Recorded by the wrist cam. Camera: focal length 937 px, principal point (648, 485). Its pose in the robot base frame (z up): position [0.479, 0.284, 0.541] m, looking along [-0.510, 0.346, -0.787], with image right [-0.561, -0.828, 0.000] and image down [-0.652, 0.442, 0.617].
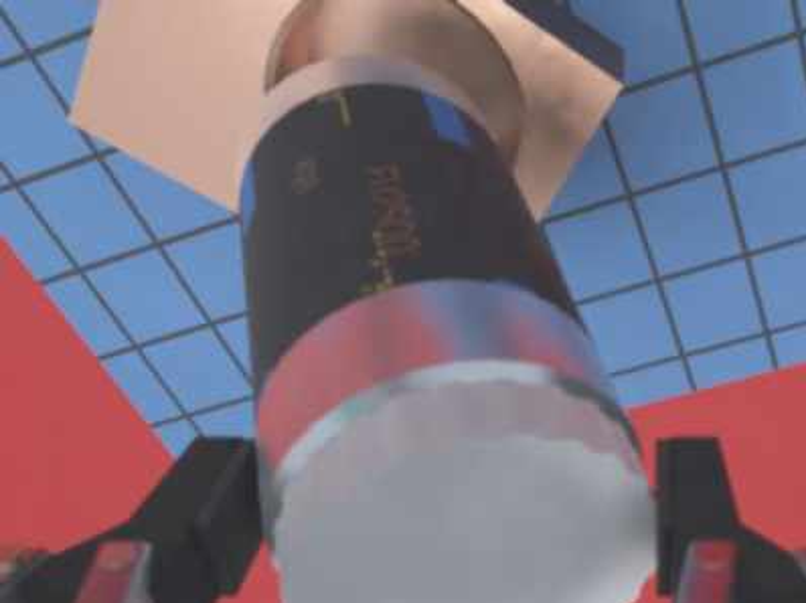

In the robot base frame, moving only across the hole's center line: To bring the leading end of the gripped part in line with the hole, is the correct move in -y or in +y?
-y
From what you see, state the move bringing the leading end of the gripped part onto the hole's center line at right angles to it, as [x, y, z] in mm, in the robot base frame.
[4.6, -3.3, 0.0]
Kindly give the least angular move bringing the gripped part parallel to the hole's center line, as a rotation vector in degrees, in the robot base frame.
[-11, 18, 0]
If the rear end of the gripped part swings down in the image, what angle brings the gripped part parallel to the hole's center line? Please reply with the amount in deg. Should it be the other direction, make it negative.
-8
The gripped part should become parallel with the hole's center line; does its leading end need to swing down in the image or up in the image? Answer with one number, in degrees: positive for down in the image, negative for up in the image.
8
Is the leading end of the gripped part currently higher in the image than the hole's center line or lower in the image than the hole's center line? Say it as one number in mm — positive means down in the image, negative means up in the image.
5.6
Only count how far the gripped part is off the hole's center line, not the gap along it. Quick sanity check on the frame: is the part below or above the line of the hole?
Below
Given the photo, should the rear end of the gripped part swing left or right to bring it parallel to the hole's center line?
Left
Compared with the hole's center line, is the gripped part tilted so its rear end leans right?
Yes
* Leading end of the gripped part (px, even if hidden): (375, 182)
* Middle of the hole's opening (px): (397, 119)
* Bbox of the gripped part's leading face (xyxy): [246, 60, 492, 284]
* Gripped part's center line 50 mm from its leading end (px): (407, 301)
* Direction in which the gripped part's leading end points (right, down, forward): [-0.32, -0.69, 0.65]
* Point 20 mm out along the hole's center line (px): (380, 145)
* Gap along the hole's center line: 29.3 mm
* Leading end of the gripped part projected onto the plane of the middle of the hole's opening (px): (400, 141)
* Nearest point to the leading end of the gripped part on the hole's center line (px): (371, 158)
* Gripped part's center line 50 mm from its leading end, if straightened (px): (316, 274)
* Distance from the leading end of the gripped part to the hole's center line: 5.6 mm
